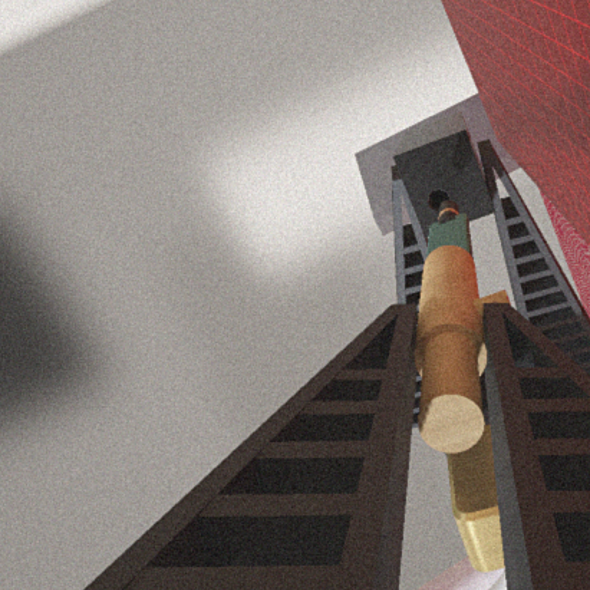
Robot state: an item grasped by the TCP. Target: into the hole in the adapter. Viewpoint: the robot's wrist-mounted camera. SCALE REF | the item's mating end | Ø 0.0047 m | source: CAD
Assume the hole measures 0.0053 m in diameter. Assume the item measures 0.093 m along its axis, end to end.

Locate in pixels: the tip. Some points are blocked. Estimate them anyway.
(449, 208)
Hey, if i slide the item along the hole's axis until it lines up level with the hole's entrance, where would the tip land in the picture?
(449, 200)
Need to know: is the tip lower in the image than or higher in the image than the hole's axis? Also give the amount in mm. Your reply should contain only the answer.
lower, 0.1 mm
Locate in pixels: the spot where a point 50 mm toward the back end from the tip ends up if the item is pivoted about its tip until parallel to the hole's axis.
(449, 278)
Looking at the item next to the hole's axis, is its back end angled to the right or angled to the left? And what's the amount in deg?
0.0°
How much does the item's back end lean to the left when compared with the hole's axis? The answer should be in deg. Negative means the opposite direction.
0.0
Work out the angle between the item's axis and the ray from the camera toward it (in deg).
13.5°
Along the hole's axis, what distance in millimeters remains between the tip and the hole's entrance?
Hard to tell from nearly end-on: probably 0 to 13 mm. A look from the side would help.
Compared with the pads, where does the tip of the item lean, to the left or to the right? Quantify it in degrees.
0.0°
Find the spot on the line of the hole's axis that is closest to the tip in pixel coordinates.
(438, 207)
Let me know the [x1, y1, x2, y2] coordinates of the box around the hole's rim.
[428, 189, 449, 210]
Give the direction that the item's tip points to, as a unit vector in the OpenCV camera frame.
[-0.01, -0.26, 0.97]
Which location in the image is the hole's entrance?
(438, 200)
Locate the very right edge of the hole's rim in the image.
(449, 200)
